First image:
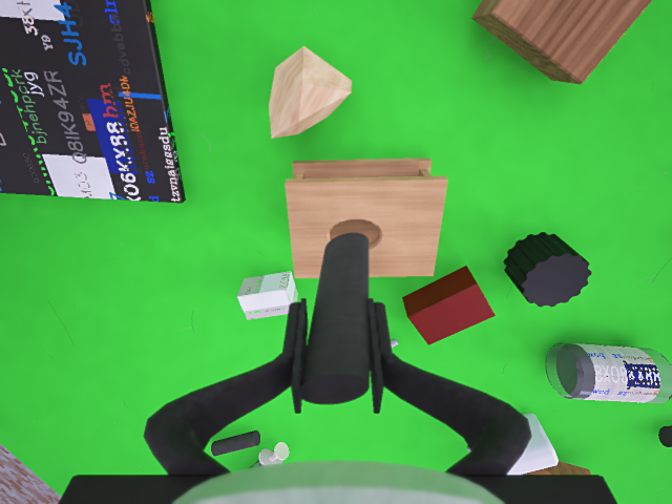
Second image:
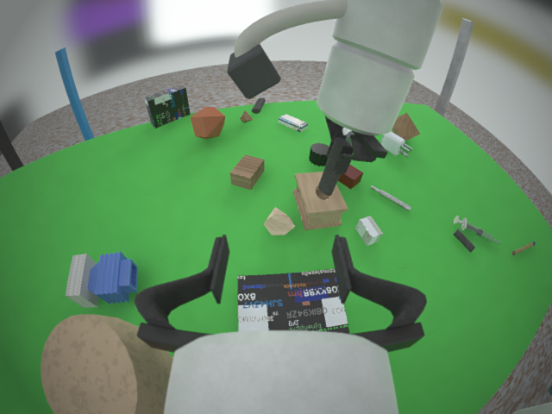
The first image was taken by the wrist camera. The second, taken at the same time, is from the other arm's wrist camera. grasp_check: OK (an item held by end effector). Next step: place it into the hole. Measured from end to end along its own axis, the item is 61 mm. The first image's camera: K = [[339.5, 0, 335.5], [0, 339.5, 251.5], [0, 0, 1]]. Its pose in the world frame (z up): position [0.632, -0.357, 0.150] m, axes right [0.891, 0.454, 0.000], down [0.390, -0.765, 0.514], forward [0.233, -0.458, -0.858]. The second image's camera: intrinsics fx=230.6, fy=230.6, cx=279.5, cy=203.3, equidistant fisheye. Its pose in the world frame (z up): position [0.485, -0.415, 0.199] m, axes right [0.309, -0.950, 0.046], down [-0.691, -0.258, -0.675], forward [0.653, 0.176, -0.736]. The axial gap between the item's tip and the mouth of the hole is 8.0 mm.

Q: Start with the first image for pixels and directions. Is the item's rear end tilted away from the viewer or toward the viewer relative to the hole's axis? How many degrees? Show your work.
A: Leading end at (346, 246)
50 mm back along its center line: (336, 353)
If it were straight, that would be at (351, 344)
The difference has a component of 8.9 px away from the viewer
At about 2.74 px/mm, that's 8.9 / 2.74 = 3.2 mm
Its rear end leans asin(3.2 / 50) = 4° that way, so its leading end points toward the viewer
Answer: 4° away

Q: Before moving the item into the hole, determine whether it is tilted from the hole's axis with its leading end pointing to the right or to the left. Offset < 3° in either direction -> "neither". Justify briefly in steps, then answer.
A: Leading end at (346, 246)
50 mm back along its center line: (336, 353)
If it were straight, that would be at (351, 344)
The difference has a component of 16.1 px to the left
At about 3.84 px/mm, that's 16.1 / 3.84 = 4.2 mm
Its rear end leans asin(4.2 / 50) = 5° that way, so its leading end points to the right
Answer: Right

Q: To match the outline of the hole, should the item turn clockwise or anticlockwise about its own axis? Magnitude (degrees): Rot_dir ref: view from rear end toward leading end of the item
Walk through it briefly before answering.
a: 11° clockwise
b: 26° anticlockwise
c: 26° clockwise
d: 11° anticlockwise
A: Across its leading end, its midline runs from (325, 254) to (367, 238)
Matched to the hole, that would run from (323, 246) to (369, 247)
So it's rolled about 26° anticlockwise
Answer: c

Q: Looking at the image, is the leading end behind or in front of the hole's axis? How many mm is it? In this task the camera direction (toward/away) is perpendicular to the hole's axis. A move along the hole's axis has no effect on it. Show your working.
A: The first image: leading end at (346, 246), hole at (354, 236)
The second image: leading end at (325, 189), hole at (322, 192)
Let g be the gap along the axis, d the offset away from the first image's camera, and s the offset to the right in the first image
s ≈ -3.6 mm
In the first image it looks 3.8 mm out along the axis: 0.48 g + 0.88 d + 0.02 s = 3.8
In the second image it looks 3.8 mm out along the axis: 0.73 g + 0.35 d + 0.58 s = 3.8
Solving: g = 8.1 mm, d = 0.0 mm
Answer: 0.0 mm

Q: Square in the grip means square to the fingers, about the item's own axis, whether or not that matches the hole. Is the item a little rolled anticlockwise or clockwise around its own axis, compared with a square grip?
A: Anticlockwise

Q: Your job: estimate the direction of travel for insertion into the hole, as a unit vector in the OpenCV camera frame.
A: [0.00, -0.51, 0.86]

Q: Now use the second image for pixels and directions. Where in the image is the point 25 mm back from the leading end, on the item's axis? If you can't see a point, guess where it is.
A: (332, 172)

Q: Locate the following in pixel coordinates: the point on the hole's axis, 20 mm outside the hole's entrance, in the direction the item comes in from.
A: (325, 178)

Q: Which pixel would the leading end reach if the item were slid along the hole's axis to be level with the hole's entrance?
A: (323, 194)

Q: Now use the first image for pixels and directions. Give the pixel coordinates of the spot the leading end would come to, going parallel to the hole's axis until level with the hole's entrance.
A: (345, 236)
